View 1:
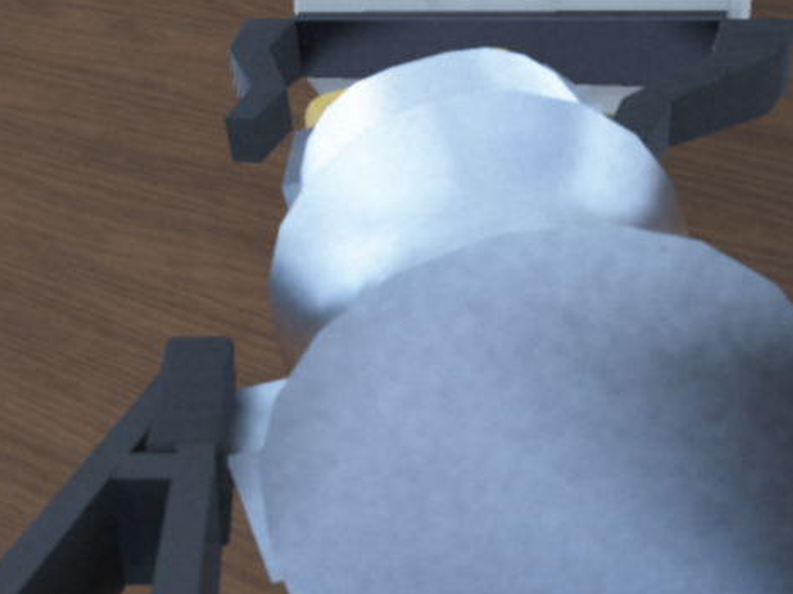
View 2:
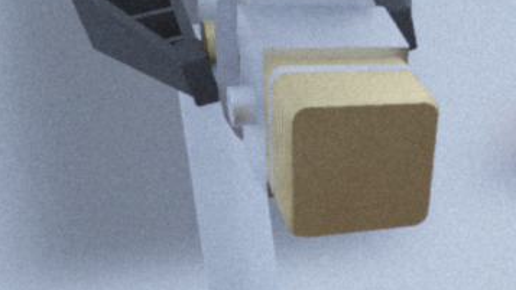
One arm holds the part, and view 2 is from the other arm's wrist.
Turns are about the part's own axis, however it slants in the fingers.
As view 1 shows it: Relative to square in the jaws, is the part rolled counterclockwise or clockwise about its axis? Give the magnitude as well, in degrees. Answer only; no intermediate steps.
counterclockwise, 14.5°

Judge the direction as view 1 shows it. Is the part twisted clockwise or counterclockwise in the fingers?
counterclockwise

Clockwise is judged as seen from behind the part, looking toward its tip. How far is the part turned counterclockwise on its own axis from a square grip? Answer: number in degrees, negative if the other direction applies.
14.5

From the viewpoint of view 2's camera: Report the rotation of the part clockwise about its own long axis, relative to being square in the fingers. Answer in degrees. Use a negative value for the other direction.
14.5
